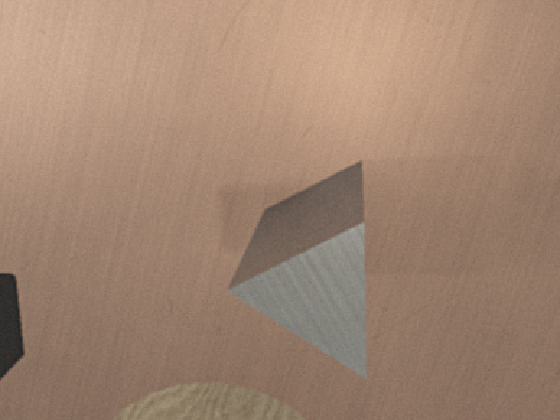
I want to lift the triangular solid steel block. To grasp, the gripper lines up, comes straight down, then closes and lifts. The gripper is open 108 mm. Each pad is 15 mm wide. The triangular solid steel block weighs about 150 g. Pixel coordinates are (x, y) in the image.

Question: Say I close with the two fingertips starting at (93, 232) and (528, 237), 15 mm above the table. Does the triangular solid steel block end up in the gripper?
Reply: Yes
